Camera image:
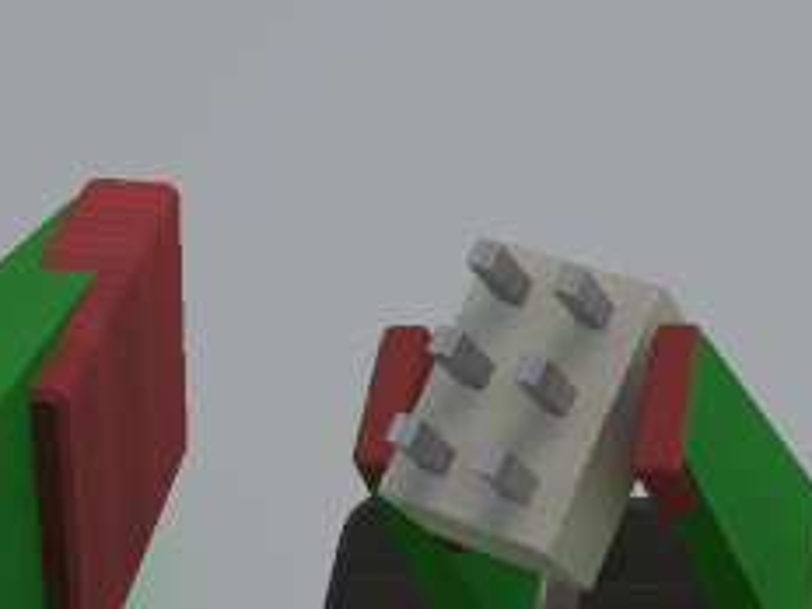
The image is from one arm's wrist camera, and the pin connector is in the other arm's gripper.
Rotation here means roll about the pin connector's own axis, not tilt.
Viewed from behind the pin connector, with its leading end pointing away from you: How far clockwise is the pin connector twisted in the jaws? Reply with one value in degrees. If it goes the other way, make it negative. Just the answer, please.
-17
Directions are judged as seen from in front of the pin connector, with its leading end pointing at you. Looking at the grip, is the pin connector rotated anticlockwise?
no
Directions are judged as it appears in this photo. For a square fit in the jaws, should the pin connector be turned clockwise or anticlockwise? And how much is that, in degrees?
anticlockwise, 17 degrees
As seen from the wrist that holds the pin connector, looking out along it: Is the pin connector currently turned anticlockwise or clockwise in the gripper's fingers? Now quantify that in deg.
anticlockwise, 17 degrees
